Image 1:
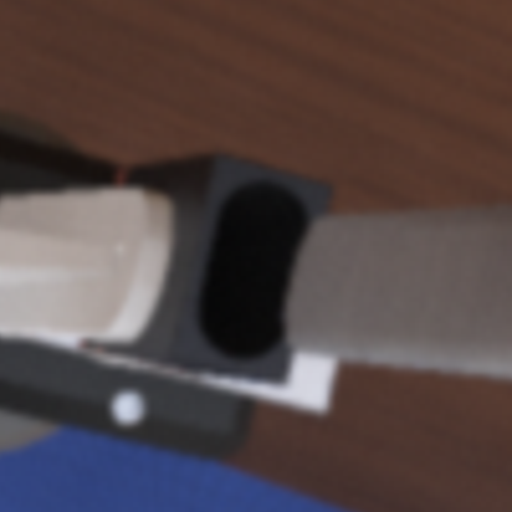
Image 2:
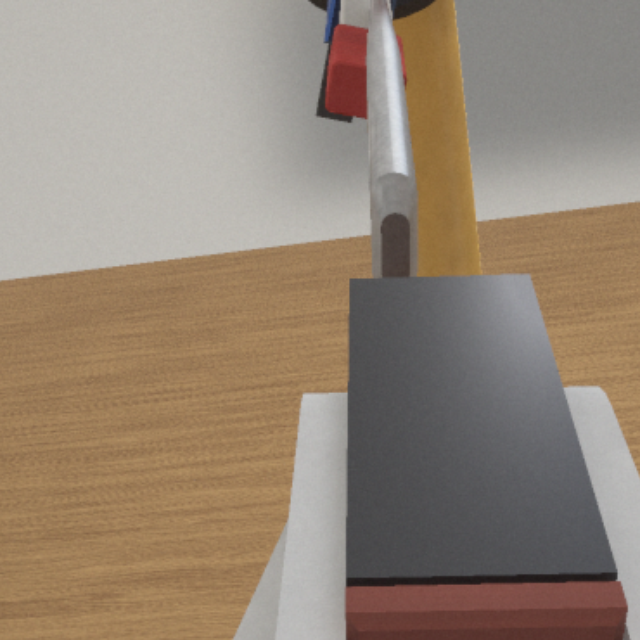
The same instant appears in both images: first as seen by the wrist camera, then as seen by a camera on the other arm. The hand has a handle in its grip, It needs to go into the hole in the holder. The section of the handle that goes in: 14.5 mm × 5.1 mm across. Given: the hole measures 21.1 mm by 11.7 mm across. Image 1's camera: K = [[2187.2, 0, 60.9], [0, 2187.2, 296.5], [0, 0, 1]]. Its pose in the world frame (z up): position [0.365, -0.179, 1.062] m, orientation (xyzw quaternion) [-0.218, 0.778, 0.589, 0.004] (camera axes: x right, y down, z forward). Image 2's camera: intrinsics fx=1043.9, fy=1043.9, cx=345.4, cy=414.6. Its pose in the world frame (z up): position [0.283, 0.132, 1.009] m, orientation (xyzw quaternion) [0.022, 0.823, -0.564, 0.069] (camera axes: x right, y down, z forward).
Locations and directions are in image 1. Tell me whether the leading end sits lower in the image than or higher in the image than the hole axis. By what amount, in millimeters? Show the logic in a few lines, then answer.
Leading end at (305, 285), hole at (253, 270)
Gap along the axis ≈ 24.7 mm
Pushed straight in, it lands at (225, 284)
Its miss has a component of 14.6 px down in the image
Scale that way ≈ 8.72 px/mm
Offset = 14.6 / 8.72 = 1.7 mm
Final answer: lower, 1.7 mm

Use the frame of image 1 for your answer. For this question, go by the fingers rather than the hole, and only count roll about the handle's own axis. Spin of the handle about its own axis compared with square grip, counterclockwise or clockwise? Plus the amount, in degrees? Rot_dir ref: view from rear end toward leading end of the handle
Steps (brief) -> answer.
Across its leading end, its midline runs from (295, 326) to (315, 245)
Square in the fingers, that would run from (304, 327) to (306, 243)
So it's rolled about 13° clockwise
Final answer: clockwise, 13 degrees

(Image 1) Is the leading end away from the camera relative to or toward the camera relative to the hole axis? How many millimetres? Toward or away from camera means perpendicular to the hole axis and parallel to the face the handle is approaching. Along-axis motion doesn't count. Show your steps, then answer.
Image 1: leading end at (305, 285), hole at (253, 270)
Image 2: leading end at (395, 250), hole at (437, 395)
Let g be the gap along the axis, d the offset away from image 1's camera, and s the offset downward in image 1
s ≈ 1.7 mm
In image 1 it looks 5.3 mm out along the axis: 0.35 g + 0.94 d - 0.01 s = 5.3
In image 2 it looks 16.1 mm out along the axis: 0.56 g - 0.28 d + 0.78 s = 16.1
Solving: g = 24.6 mm, d = -3.5 mm
Final answer: toward, 3.5 mm
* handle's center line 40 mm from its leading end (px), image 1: (477, 289)
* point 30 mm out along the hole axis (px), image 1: (356, 269)
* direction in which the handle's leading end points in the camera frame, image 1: [-0.26, -0.01, 0.97]
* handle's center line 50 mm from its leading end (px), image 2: (384, 99)
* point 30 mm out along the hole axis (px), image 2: (420, 248)
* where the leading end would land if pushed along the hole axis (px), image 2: (404, 373)

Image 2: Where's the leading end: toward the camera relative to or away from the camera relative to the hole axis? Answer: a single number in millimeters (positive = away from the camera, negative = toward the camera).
-2.7

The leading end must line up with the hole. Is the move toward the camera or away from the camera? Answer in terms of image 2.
away
